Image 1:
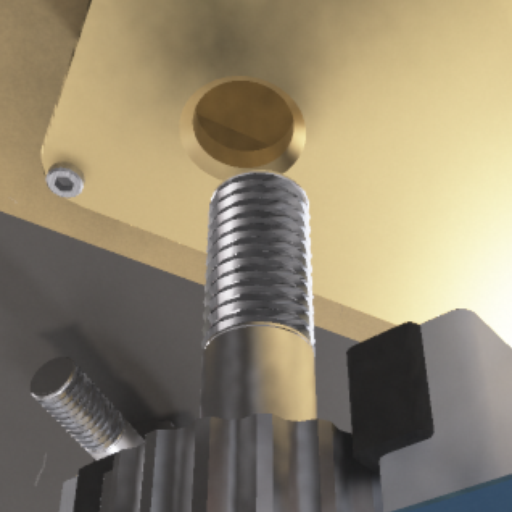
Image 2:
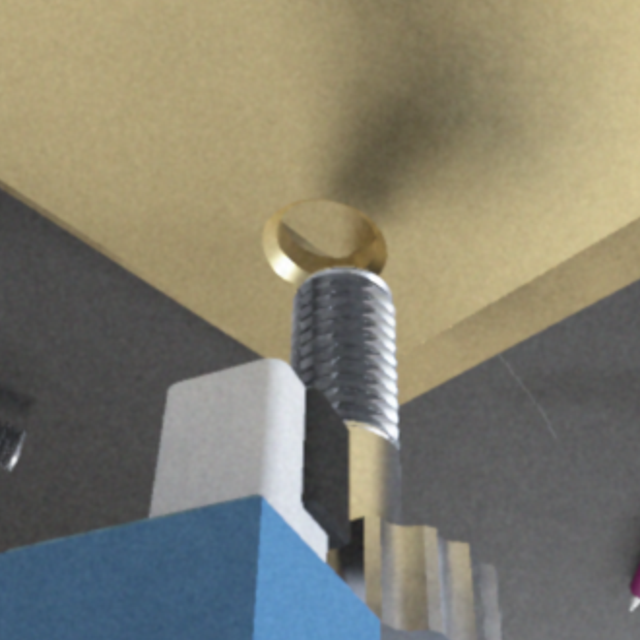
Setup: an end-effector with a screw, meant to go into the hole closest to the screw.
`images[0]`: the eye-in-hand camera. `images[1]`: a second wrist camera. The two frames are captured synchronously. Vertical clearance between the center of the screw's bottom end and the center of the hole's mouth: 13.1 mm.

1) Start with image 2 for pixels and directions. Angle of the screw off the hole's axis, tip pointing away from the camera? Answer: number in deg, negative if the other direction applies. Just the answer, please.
2

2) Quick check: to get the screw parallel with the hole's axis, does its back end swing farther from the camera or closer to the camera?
Farther

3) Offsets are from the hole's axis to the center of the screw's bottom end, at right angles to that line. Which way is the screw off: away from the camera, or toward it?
toward

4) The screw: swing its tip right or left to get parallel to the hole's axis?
Right
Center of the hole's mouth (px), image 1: (242, 133)
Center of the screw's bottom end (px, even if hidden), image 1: (258, 203)
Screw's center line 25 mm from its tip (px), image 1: (258, 331)
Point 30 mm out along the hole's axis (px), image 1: (228, 256)
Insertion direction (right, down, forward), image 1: [0.05, -0.75, 0.66]
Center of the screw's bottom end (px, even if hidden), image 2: (343, 300)
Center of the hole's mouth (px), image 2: (324, 249)
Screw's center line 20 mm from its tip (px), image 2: (343, 402)
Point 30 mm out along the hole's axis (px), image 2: (296, 391)
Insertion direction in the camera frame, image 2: [0.12, -0.82, 0.55]
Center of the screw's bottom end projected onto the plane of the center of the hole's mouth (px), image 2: (353, 242)
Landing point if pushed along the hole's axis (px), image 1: (263, 154)
